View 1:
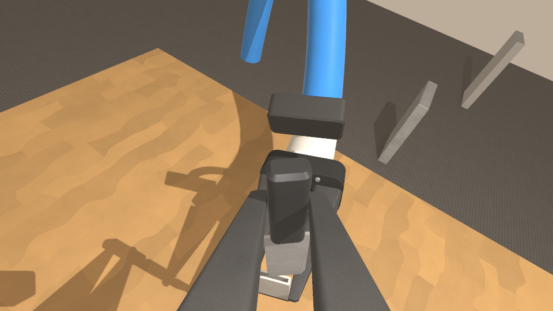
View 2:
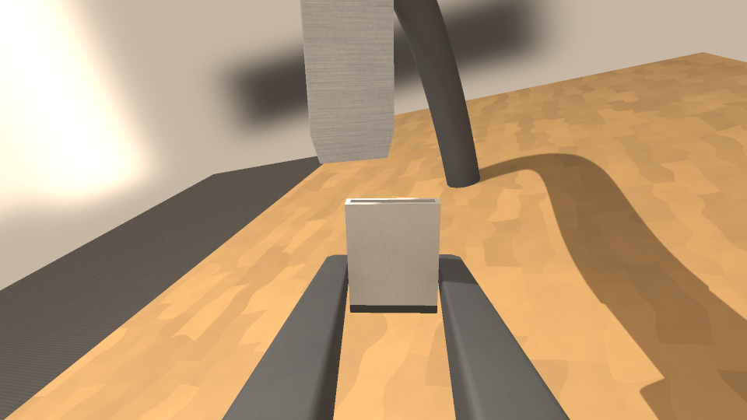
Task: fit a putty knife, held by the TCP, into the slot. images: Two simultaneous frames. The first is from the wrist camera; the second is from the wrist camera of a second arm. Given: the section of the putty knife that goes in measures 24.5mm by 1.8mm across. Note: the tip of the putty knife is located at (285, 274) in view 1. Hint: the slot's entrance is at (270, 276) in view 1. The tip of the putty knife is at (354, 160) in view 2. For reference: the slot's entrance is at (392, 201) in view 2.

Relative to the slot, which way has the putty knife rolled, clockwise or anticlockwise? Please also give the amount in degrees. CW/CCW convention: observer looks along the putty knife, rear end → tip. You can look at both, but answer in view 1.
20° anticlockwise
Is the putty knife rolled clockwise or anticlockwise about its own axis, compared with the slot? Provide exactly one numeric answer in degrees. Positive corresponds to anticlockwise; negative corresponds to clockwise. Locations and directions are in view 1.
20
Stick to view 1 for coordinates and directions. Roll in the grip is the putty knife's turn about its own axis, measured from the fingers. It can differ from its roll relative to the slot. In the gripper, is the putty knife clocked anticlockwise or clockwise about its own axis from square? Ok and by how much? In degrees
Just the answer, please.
8° anticlockwise
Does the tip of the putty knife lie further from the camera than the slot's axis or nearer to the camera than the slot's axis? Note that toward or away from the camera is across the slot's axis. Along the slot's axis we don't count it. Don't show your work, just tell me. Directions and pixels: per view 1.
nearer
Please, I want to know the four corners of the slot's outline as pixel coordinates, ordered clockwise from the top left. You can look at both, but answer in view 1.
(254, 269), (288, 278), (287, 282), (252, 273)
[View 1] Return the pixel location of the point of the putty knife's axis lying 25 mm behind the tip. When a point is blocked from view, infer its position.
(286, 259)
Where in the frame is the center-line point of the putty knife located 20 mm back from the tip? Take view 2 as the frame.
(351, 89)
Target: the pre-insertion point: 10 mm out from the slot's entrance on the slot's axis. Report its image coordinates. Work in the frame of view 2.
(392, 168)
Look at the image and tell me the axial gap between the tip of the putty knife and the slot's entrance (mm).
12.5
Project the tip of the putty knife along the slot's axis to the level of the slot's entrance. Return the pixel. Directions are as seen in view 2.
(355, 200)
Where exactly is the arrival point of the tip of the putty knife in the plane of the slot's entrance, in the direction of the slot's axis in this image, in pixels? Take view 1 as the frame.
(285, 281)
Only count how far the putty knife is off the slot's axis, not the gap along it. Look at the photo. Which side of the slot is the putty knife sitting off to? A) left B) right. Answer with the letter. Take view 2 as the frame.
A
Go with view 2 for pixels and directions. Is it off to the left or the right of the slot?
left
